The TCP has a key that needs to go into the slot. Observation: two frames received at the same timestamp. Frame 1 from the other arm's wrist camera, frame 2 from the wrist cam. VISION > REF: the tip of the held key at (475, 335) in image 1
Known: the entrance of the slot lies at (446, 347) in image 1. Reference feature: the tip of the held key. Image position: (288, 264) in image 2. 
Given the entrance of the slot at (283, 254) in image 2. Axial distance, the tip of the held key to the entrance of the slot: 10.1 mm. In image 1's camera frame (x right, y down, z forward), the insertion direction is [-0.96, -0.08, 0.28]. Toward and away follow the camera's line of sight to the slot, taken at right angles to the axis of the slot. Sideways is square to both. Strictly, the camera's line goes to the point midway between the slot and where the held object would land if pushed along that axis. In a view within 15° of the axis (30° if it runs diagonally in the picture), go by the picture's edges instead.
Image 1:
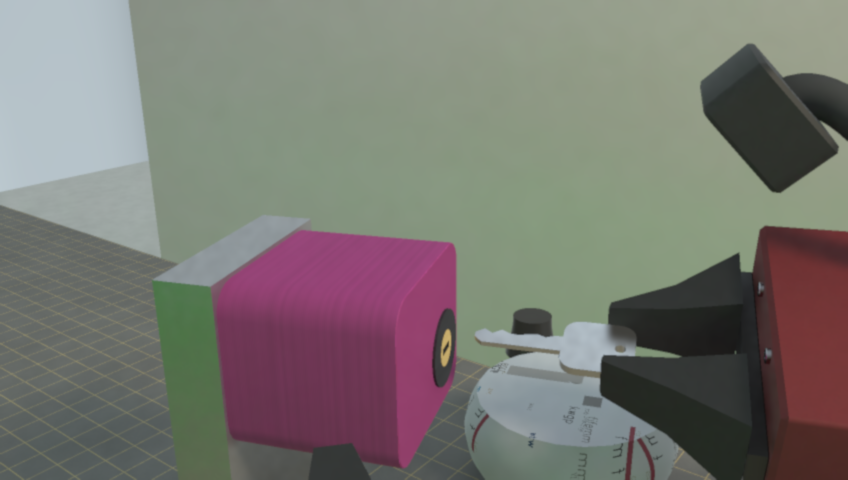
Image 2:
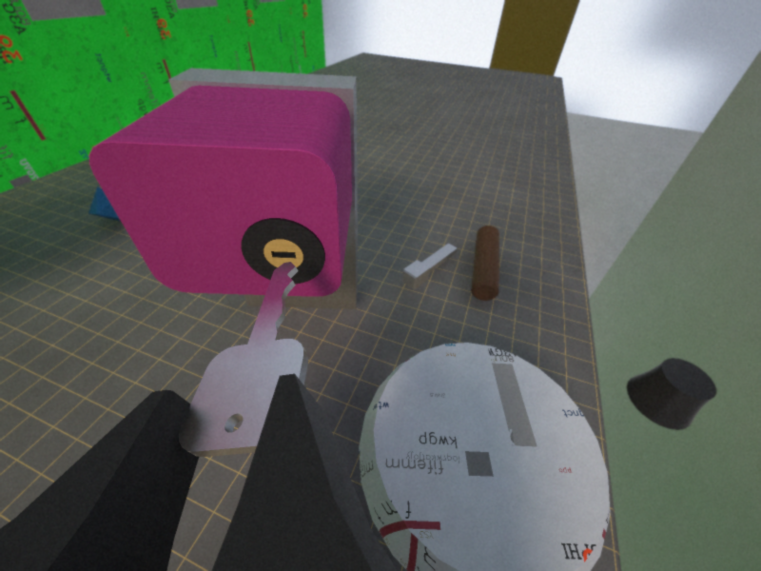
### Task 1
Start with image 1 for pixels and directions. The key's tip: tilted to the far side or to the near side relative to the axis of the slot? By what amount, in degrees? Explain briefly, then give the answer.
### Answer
If it were straight, the key would be seen about 78° from end-on
It's seen about 78° from end-on
Its tail end leans 78 - 78 = 0°
Answer: 0 degrees

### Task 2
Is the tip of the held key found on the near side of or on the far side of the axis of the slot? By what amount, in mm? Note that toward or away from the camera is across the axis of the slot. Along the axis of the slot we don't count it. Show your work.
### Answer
Image 1: tip at (475, 335), slot at (446, 347)
Image 2: tip at (288, 264), slot at (283, 254)
Let g be the gap along the axis, d the offset away from image 1's camera, and s the offset downward in image 1
s ≈ -5.8 mm
In image 1 it looks 10.3 mm out along the axis: 0.97 g + 0.24 d = 10.3
In image 2 it looks 2.5 mm across the axis (right is positive): 1.0 d - 0.07 s = 2.5
Solving: g = 10.1 mm, d = 2.1 mm
Answer: Far side, 2.1 mm

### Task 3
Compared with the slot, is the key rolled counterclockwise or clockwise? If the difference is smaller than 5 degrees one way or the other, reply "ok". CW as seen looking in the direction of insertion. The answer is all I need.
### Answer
Counterclockwise

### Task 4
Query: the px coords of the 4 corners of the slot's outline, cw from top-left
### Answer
(449, 339), (449, 346), (443, 356), (442, 349)

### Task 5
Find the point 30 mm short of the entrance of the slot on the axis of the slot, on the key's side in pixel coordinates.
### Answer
(525, 357)

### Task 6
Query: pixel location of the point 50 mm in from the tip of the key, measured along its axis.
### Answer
(612, 351)

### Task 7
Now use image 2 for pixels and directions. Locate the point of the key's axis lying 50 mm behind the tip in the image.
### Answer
(241, 414)

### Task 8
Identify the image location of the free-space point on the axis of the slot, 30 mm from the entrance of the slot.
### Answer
(261, 319)

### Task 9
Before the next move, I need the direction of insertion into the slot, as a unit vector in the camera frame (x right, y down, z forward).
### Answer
[0.00, -0.69, 0.73]

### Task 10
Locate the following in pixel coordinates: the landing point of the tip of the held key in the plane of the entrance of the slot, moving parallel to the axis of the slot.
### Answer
(294, 245)

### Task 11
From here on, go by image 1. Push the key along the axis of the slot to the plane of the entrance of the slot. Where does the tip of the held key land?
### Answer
(449, 332)
